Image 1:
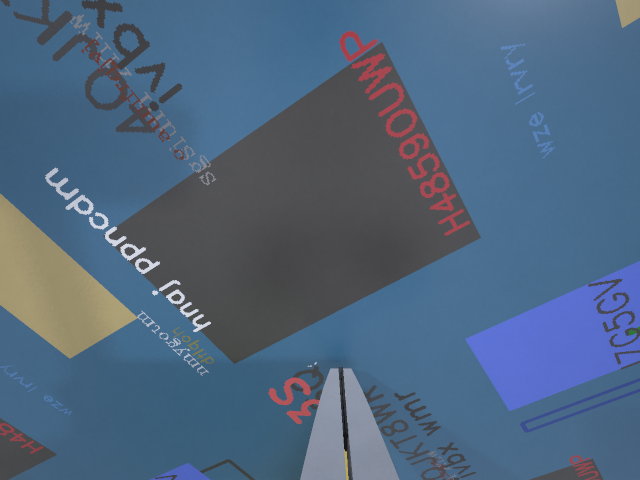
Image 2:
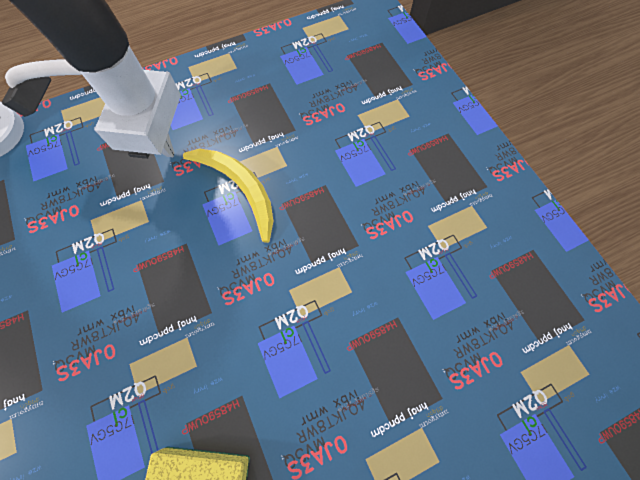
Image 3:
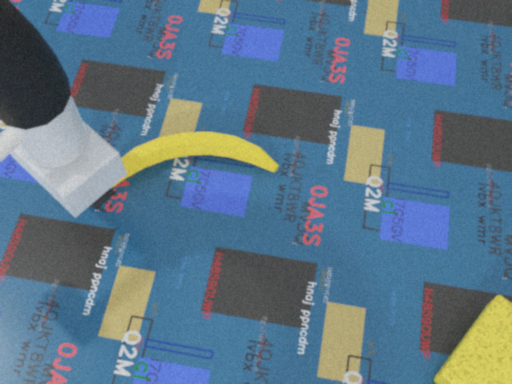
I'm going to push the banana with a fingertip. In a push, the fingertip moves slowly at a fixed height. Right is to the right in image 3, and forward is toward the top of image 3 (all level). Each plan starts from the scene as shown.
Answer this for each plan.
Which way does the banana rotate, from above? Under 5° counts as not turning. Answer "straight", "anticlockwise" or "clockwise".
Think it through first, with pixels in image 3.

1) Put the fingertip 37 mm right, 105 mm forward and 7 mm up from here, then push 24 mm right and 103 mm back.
Center of mass: [186, 152]
Path: [135, 108] to [150, 196]
Looking along the push, its line passes 42 mm right of the center of mass.
Pushing on the right turns it counterclockwise.
Answer: anticlockwise

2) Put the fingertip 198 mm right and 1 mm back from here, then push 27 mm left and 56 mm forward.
Center of mass: [186, 152]
Path: [293, 202] to [264, 153]
Looking along the push, its line passes 71 mm right of the center of mass.
Pushing on the right turns it counterclockwise.
Answer: anticlockwise
